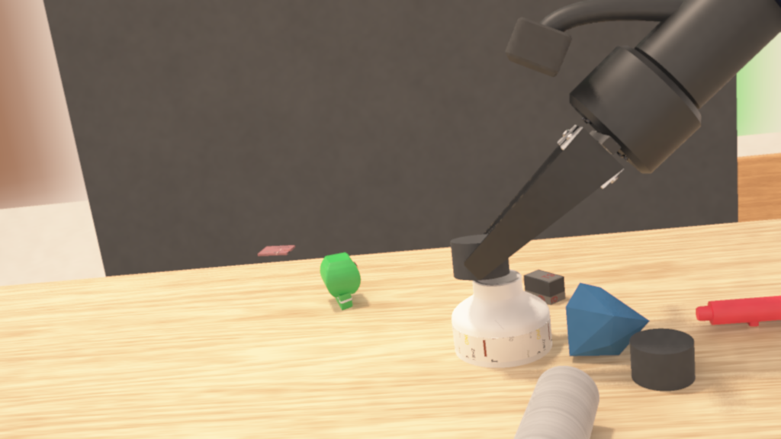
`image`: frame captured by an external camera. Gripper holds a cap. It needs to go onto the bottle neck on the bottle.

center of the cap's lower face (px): [481, 274]
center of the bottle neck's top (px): [496, 276]
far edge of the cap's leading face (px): [481, 269]
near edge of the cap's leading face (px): [482, 280]
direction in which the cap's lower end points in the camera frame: [0.10, 0.99, 0.11]
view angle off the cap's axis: 79.0°
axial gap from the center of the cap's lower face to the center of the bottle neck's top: 7.6 mm
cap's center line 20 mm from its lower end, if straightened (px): [478, 245]
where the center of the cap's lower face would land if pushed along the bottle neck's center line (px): [482, 285]

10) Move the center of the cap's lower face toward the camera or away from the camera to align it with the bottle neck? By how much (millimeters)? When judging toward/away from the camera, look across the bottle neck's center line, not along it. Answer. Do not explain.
away, 14.7 mm

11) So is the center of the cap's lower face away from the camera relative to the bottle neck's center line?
no

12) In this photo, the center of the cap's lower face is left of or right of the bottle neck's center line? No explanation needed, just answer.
left

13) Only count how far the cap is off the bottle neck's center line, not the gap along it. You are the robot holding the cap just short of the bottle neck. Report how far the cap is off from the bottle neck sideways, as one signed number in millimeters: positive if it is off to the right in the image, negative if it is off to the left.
-9.6 mm

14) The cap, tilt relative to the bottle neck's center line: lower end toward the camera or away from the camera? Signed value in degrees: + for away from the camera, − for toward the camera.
-8.8

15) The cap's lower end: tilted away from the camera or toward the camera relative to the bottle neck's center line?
toward

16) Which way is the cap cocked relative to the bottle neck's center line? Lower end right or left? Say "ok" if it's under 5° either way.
ok
